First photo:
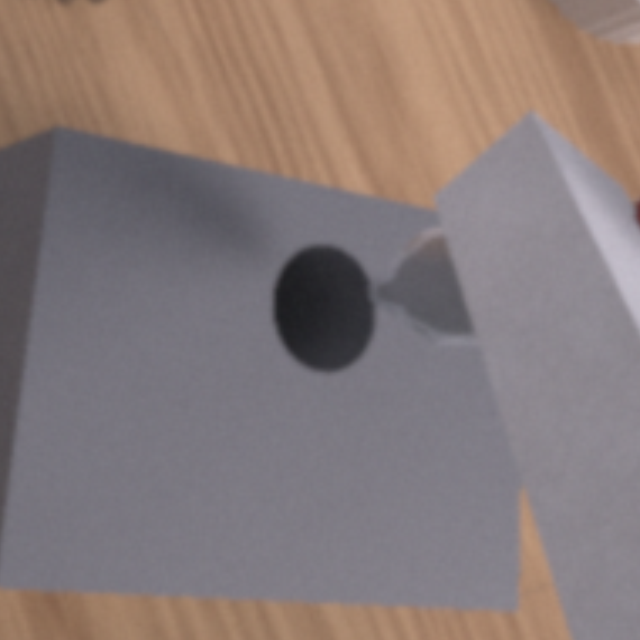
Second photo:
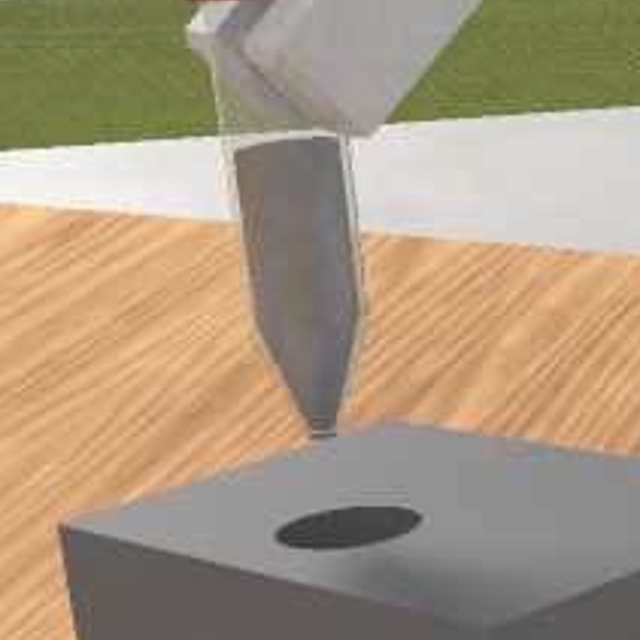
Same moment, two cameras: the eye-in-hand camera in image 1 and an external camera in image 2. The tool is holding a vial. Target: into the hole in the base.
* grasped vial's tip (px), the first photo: [379, 291]
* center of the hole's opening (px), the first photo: [325, 307]
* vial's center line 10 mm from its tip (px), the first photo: [439, 285]
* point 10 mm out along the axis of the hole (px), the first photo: [379, 303]
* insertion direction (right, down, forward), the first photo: [-0.50, 0.21, 0.84]
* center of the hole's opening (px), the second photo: [348, 527]
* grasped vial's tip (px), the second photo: [323, 435]
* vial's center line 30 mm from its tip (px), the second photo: [282, 115]
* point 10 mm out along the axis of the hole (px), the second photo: [335, 427]
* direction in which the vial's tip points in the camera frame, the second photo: [0.11, 0.92, 0.38]
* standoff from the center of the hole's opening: 0.95 cm
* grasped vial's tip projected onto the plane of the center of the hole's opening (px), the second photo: [335, 530]
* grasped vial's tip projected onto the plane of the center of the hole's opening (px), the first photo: [328, 295]
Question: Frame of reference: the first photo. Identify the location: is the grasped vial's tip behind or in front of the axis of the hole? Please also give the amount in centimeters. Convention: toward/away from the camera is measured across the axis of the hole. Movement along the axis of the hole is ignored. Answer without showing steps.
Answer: behind, 0.06 cm
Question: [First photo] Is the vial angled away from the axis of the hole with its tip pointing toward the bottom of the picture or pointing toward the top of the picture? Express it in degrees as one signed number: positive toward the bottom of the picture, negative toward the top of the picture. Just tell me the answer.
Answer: 0
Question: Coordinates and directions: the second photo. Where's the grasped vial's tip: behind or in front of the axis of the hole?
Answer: in front
